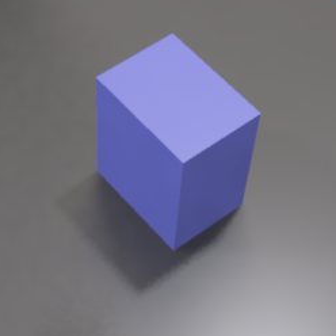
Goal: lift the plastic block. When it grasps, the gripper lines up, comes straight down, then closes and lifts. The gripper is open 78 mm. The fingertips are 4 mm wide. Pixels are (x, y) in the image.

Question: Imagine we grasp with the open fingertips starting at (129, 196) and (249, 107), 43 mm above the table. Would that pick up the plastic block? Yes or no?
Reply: Yes
